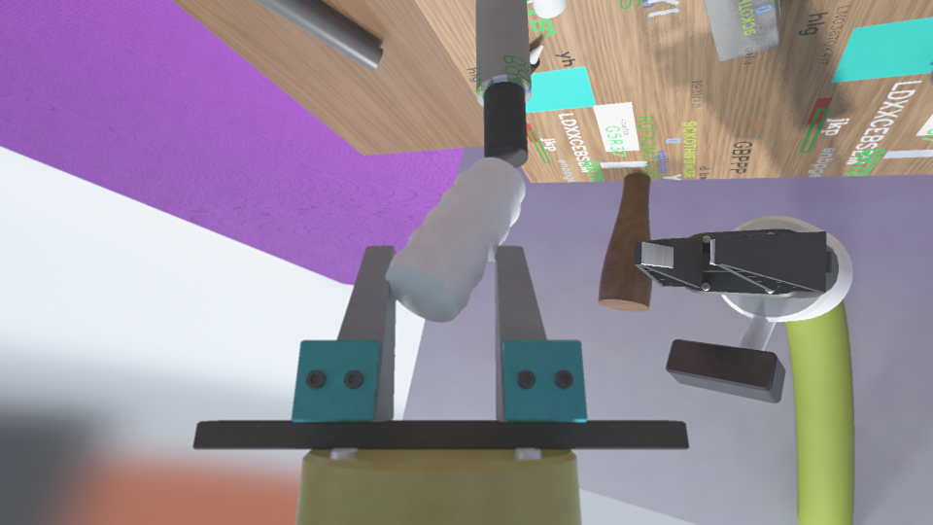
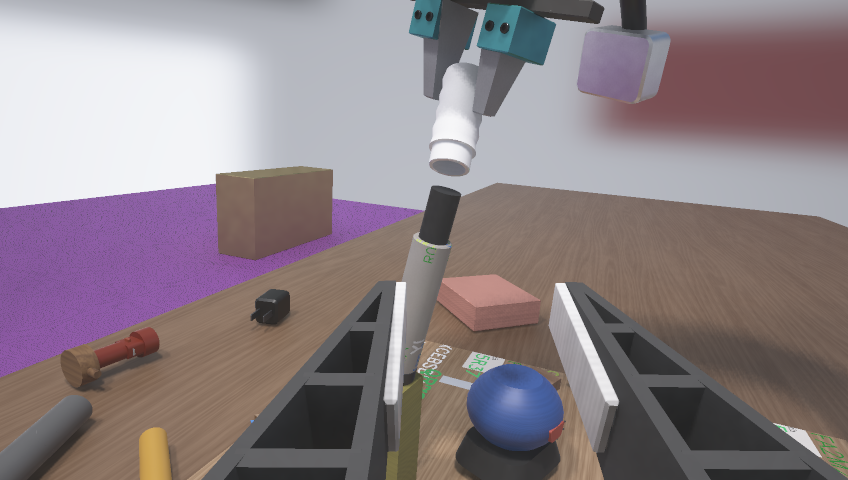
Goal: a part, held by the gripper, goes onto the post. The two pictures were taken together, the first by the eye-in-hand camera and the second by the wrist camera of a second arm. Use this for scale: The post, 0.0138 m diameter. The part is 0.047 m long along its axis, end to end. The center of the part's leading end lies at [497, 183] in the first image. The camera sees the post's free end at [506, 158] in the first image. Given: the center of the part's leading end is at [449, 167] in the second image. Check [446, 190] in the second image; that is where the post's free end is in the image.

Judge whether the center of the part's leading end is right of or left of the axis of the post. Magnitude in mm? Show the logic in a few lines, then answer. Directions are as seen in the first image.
Leading end at [497, 183], post at [506, 158]
Gap along the axis ≈ 9.5 mm
Pushed straight on, it lands at [496, 156]
Its miss has a component of 9.5 px left
Scale that way ≈ 3.21 px/mm
Offset = 9.5 / 3.21 = 3.0 mm
Answer: left, 3.0 mm

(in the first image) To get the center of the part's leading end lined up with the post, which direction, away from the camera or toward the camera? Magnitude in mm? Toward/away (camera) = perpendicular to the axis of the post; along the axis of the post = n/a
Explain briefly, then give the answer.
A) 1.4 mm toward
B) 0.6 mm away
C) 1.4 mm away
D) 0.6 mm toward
The first image: leading end at [497, 183], post at [506, 158]
The second image: leading end at [449, 167], post at [446, 190]
Let g be the gap along the axis, d the offset away from the first image's camera, and s the offset to the right in the first image
s ≈ -3.0 mm
In the first image it looks 7.3 mm out along the axis: 0.85 g + 0.52 d + 0.01 s = 7.3
In the second image it looks 9.9 mm out along the axis: 0.98 g - 0.17 d - 0.13 s = 9.9
Solving: g = 9.5 mm, d = -1.4 mm
Answer: C

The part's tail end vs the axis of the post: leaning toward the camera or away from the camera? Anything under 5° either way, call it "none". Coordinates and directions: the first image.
toward
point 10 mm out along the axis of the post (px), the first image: [507, 186]
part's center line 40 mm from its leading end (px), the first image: [435, 273]
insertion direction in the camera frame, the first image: [0.00, -0.95, 0.32]
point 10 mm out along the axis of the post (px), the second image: [452, 168]
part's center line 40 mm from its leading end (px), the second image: [464, 89]
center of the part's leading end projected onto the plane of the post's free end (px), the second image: [443, 188]

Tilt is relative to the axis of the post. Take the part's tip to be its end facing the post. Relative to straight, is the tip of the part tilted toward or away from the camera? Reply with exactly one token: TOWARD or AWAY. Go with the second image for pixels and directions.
TOWARD

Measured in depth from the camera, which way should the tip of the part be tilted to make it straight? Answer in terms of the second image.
Away from the camera
